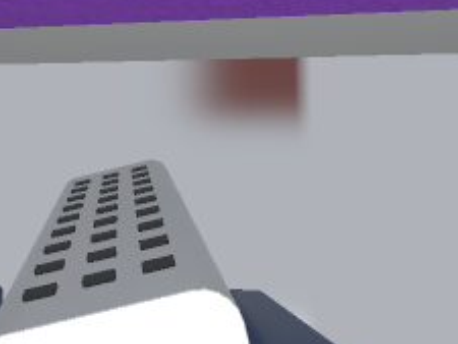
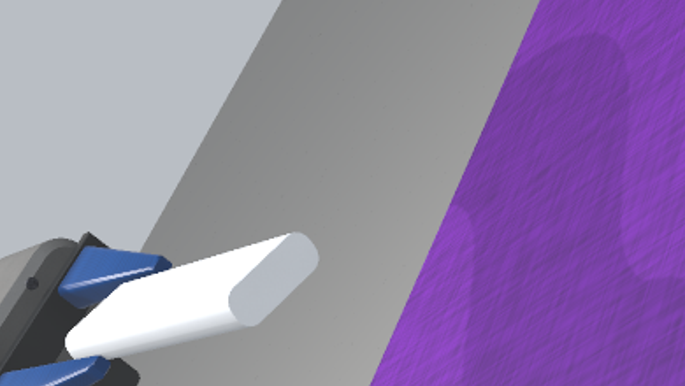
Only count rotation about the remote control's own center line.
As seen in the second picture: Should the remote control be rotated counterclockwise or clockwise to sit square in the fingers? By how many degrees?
15 degrees counterclockwise
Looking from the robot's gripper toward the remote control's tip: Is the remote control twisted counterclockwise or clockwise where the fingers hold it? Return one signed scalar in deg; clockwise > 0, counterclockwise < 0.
-15
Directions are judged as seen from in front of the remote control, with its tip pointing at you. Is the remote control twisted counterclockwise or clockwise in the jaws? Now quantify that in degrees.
15 degrees clockwise
